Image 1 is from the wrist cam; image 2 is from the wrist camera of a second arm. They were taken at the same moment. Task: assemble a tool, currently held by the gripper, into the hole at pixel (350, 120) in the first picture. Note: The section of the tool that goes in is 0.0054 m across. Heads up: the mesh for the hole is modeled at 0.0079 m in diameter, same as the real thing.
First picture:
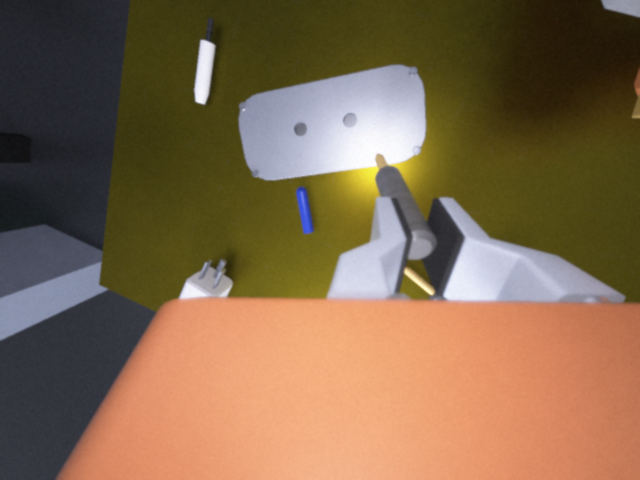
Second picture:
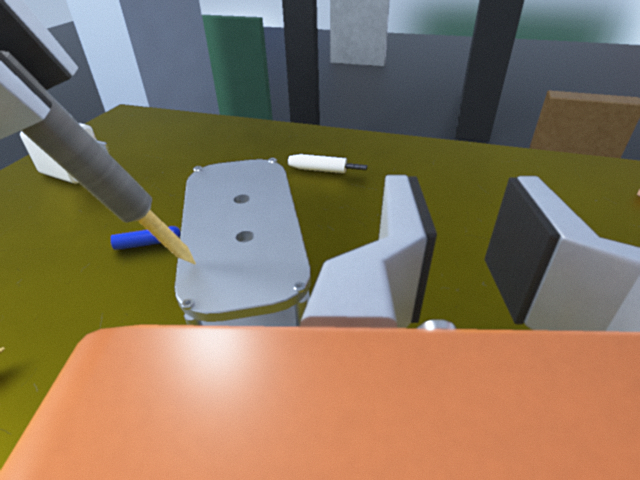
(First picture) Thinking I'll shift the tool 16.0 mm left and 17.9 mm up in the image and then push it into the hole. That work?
No. Swing the tool's upper end 10° left and 21° up in the image, pivoting on its tip. Then make that move, and guide it straight in.

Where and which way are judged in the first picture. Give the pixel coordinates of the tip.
(377, 153)

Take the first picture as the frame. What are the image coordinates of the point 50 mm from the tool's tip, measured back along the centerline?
(394, 194)

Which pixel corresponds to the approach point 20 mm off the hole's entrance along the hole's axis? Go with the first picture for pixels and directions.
(346, 114)

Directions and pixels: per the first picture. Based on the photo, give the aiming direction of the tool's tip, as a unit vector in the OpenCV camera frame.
[0.02, -0.60, 0.80]

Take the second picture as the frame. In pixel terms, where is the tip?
(194, 263)

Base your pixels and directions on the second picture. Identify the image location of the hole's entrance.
(244, 236)

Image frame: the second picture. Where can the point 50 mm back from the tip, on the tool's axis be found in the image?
(98, 172)

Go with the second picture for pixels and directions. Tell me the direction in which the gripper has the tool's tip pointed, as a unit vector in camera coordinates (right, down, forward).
[0.37, 0.59, 0.72]

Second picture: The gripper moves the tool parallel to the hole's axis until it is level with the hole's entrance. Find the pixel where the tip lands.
(195, 264)

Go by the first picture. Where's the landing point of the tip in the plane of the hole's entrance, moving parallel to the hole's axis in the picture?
(377, 153)
